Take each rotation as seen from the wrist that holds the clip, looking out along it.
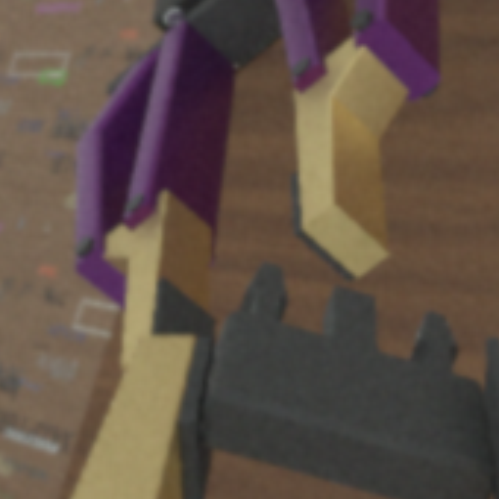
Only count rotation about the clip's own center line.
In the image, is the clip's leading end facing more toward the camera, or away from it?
away

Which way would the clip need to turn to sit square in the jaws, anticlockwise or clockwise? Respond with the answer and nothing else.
anticlockwise

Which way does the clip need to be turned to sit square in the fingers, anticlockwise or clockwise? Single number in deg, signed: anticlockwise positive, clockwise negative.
18
